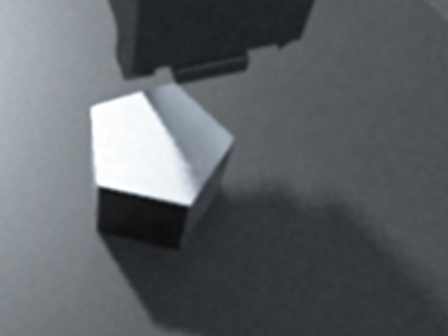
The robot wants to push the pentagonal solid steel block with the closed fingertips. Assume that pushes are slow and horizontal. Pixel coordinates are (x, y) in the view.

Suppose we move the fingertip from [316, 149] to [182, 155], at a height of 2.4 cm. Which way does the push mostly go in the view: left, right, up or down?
left

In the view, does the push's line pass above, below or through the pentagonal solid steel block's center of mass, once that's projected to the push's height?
Through it

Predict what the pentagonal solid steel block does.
It slides along with almost no turn.
